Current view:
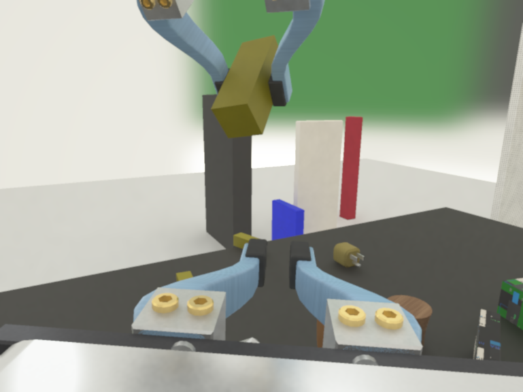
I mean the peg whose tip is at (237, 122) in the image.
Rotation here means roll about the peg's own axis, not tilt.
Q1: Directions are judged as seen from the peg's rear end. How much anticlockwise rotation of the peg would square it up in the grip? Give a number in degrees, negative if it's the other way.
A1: +11

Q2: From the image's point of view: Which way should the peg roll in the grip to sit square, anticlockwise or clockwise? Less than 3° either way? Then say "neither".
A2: clockwise

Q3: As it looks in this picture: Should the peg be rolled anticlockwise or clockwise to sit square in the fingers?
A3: clockwise

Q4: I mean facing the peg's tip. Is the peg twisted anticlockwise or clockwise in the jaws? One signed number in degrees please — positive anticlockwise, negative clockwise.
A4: +11
